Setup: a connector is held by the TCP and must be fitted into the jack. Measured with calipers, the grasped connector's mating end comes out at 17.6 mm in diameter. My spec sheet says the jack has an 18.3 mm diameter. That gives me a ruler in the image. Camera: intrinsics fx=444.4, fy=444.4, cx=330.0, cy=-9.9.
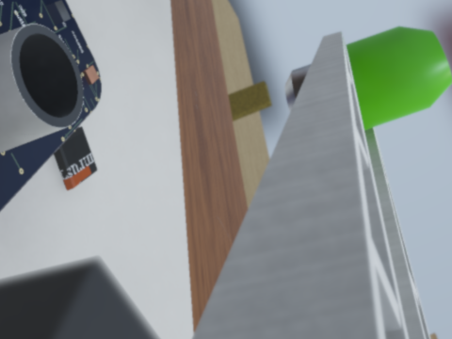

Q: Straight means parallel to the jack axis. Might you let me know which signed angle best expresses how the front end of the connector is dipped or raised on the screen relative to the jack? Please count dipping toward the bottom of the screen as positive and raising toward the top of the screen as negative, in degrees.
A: -2°
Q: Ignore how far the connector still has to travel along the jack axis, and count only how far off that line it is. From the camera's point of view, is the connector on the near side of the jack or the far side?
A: The far side.
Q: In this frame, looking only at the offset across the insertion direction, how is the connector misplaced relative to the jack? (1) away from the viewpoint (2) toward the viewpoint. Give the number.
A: 1
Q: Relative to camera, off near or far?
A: Far
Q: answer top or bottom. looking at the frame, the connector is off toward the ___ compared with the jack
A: bottom
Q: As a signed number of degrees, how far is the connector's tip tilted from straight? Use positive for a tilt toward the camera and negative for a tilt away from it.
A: -6°
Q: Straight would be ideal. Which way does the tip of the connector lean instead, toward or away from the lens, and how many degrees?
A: Away from the lens, 6°
